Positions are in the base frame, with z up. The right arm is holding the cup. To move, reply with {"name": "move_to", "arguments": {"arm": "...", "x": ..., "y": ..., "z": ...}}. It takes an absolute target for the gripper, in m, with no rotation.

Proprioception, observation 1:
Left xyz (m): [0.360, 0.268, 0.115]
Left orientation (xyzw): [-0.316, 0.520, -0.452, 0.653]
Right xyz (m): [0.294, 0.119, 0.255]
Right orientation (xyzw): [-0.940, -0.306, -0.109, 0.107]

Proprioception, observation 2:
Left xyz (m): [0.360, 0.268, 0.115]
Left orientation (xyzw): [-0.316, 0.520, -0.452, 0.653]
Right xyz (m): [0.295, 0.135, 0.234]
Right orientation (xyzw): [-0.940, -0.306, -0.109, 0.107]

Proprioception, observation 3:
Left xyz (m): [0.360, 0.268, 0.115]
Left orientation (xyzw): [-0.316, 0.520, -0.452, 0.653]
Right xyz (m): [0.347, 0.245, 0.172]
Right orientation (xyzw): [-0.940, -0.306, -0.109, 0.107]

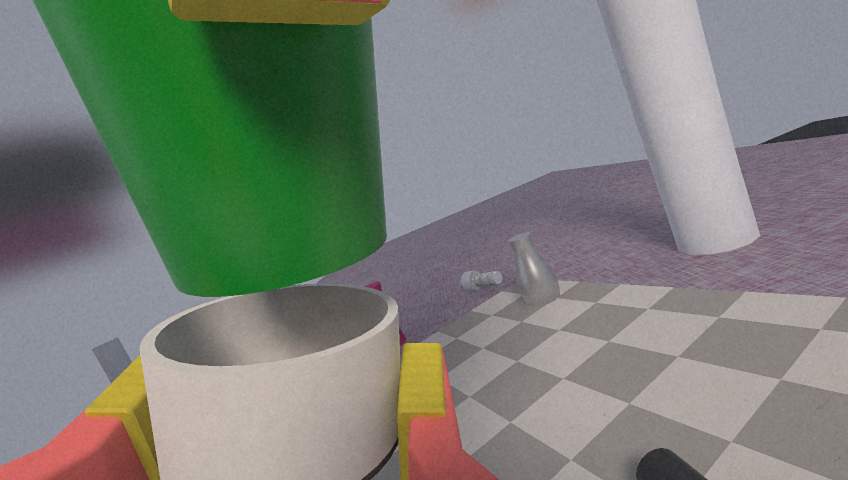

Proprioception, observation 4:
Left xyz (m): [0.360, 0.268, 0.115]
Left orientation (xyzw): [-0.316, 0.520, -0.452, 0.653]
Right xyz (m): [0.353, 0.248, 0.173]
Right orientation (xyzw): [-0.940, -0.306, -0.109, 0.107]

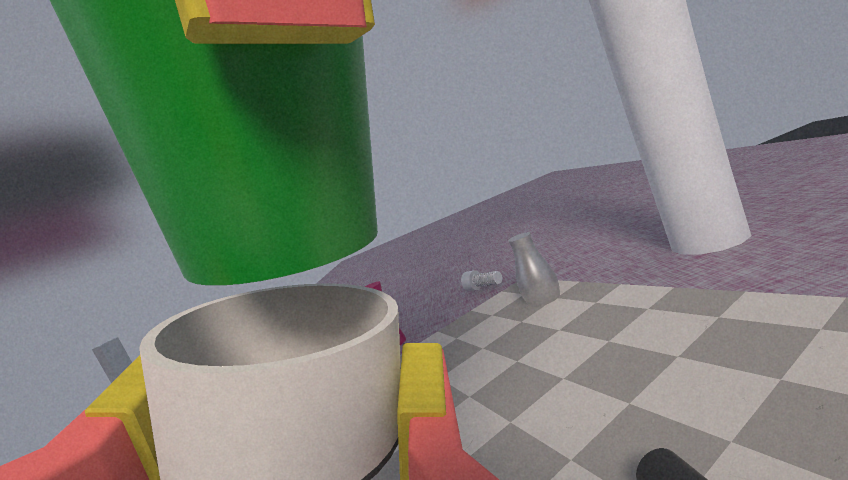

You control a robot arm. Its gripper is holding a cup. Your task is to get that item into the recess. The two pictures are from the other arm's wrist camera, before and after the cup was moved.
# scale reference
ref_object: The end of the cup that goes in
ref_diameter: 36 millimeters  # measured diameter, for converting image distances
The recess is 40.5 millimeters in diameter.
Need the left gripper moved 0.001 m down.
{"name": "move_to", "arguments": {"arm": "left", "x": 0.360, "y": 0.268, "z": 0.114}}
